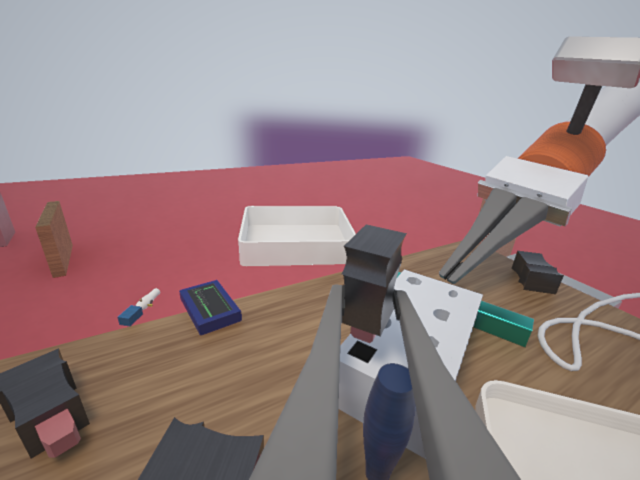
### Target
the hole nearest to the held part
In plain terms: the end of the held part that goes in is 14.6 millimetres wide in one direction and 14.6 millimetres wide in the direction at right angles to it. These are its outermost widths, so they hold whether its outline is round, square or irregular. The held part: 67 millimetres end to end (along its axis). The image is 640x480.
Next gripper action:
Turn the held part 6 degrees clockwise, as seen from its back end. Then push it straight in.
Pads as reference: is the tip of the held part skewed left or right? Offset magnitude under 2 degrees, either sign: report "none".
none
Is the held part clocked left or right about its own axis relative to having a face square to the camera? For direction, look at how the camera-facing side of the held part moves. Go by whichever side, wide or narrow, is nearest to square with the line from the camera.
left
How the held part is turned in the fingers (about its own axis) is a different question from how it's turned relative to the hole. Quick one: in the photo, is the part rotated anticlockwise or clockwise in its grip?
It's rotated clockwise in its grip.
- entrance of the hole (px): (362, 351)
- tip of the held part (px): (364, 335)
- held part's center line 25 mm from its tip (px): (368, 303)
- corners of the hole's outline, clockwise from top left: (357, 340), (377, 349), (368, 363), (346, 353)
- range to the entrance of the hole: 22.6 cm
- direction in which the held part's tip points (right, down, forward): [-0.05, 0.90, 0.43]
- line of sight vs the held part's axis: 49 degrees
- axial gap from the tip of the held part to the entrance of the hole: 13 mm
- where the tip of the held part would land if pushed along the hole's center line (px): (362, 351)
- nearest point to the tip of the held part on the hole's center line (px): (364, 335)
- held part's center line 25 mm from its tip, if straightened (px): (369, 302)
